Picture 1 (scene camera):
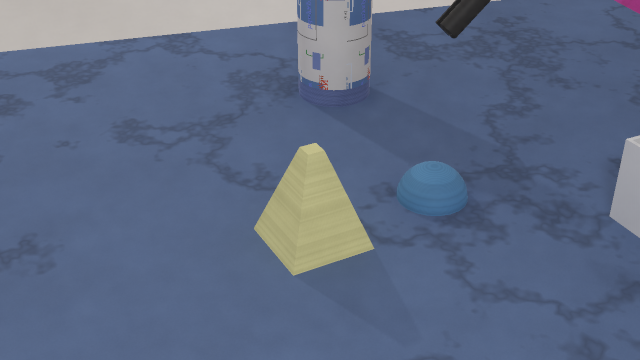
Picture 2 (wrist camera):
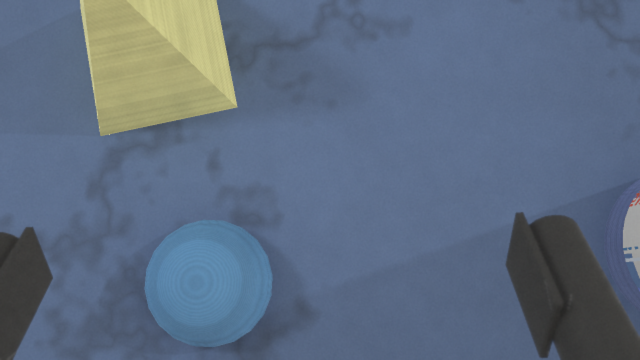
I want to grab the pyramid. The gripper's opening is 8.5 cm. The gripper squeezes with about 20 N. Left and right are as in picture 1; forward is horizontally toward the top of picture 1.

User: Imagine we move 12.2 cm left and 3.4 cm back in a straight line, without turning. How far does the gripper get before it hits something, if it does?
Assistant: All the way
